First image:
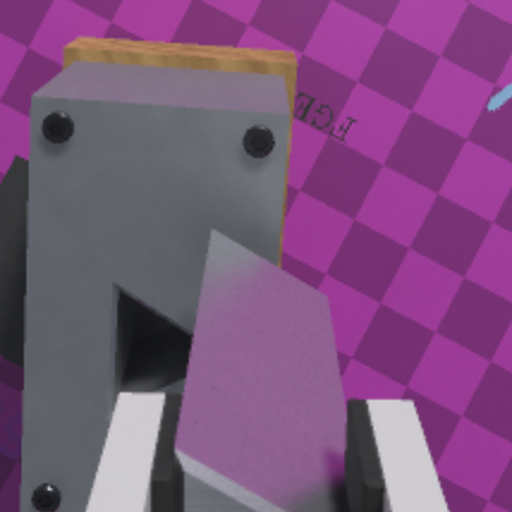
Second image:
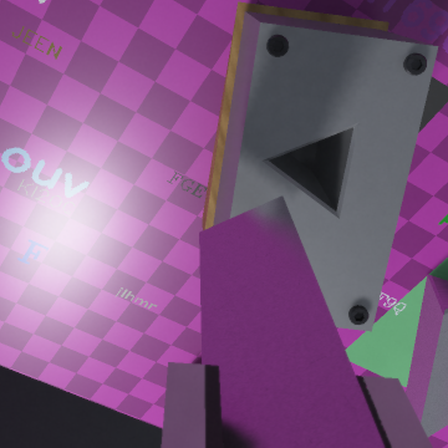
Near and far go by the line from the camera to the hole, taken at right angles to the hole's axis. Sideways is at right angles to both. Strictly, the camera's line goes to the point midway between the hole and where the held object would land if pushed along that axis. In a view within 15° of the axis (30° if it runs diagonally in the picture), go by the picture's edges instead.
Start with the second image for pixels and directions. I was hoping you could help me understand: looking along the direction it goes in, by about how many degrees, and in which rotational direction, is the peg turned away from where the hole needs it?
2.8° counterclockwise
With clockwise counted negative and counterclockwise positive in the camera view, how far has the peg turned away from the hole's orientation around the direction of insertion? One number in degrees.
+2.8°
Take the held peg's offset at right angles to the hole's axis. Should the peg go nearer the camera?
Yes
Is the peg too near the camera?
No
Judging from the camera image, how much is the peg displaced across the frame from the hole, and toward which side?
24.9 mm toward the left
